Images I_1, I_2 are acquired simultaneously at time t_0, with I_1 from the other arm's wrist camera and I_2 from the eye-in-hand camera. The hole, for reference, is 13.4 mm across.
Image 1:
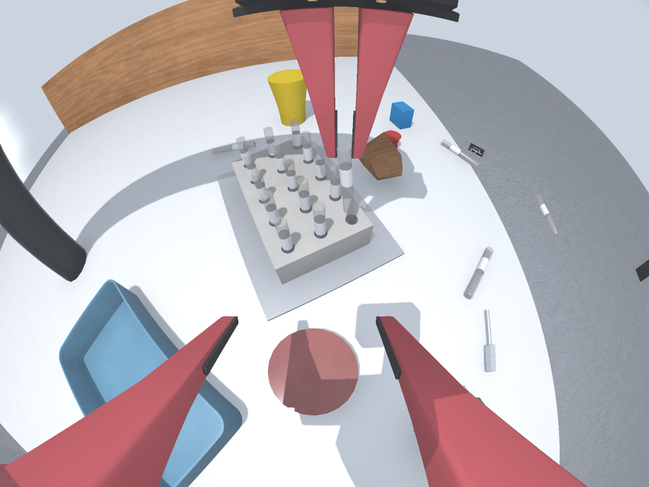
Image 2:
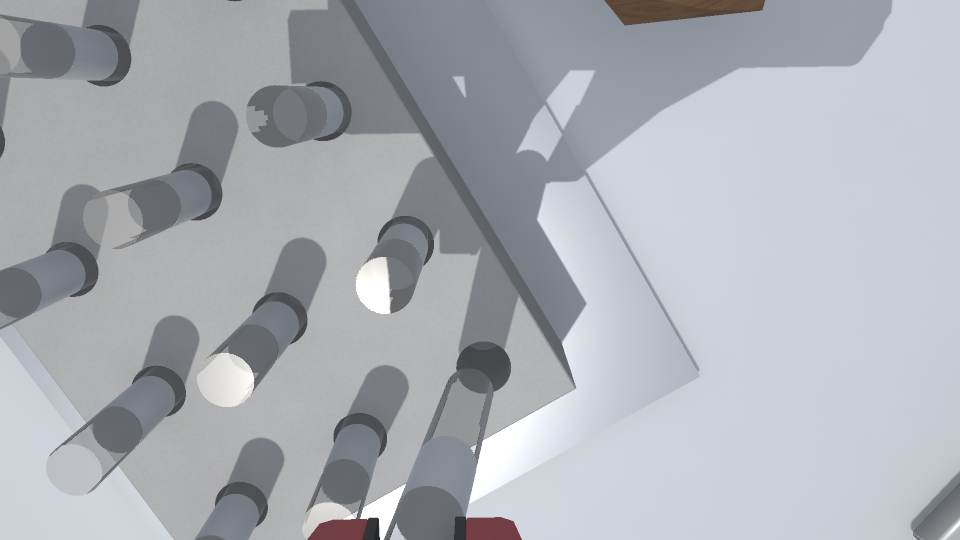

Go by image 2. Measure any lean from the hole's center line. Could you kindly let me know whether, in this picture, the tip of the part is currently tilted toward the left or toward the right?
The tip is tilted toward the right.
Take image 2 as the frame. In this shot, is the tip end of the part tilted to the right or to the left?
It's tilted to the right.
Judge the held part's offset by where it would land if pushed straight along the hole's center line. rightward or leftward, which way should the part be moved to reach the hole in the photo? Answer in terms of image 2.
rightward
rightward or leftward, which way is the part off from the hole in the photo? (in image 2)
leftward
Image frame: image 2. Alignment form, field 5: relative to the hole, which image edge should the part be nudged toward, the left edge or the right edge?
Right edge
